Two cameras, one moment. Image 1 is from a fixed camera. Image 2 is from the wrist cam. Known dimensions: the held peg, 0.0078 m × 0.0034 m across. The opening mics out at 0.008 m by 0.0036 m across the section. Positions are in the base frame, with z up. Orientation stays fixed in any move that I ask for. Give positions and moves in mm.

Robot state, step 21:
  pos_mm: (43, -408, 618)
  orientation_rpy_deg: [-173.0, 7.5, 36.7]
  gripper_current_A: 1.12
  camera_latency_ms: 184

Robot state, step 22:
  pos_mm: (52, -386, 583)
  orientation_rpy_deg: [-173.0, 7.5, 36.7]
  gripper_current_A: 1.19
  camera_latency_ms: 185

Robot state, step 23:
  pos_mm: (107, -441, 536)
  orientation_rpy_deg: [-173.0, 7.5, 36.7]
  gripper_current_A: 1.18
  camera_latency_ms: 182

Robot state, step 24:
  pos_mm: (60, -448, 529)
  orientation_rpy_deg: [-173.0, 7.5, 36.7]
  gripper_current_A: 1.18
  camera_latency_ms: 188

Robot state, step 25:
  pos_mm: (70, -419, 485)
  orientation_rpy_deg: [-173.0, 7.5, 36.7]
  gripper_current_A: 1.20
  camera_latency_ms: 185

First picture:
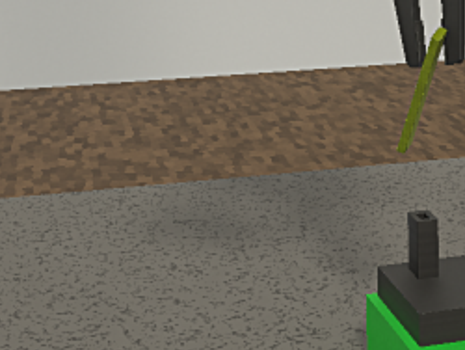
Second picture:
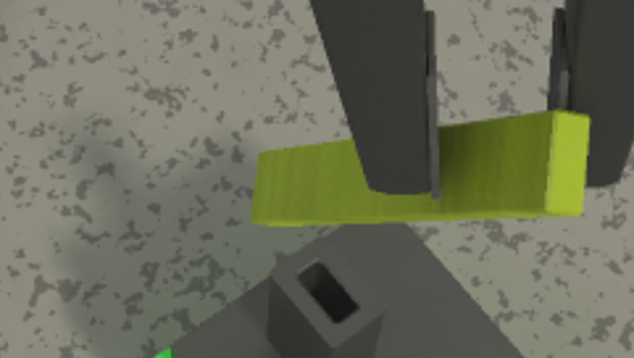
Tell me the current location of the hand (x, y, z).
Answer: (70, -419, 485)
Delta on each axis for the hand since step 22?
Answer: (18, -33, -98)
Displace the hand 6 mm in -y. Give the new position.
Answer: (70, -425, 485)
